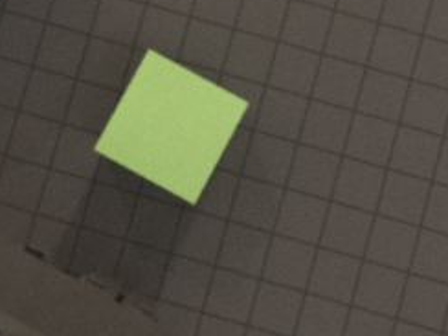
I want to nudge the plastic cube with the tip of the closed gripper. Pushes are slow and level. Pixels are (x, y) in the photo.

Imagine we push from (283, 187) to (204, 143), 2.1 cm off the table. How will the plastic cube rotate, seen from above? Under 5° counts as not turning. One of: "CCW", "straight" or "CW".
straight
